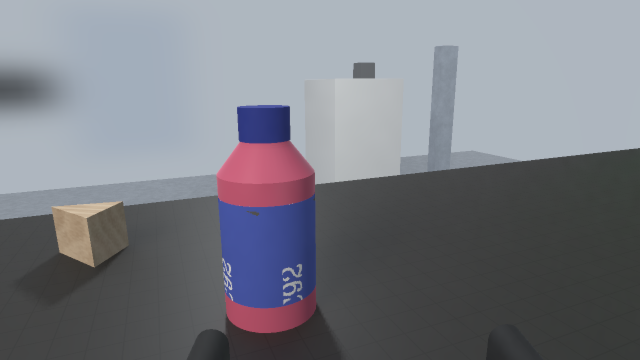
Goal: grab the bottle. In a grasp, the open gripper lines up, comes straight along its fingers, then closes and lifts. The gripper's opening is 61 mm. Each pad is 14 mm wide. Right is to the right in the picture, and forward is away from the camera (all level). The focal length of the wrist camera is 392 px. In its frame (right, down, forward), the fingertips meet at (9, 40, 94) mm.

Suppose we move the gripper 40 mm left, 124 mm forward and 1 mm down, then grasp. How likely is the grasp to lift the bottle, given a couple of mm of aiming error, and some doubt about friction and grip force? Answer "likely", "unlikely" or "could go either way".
could go either way

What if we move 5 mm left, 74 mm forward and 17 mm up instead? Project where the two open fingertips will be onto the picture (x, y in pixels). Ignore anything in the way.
(255, 194) and (402, 193)

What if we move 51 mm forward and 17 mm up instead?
(259, 213) and (430, 211)

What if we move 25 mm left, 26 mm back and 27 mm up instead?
(28, 317) and (413, 311)
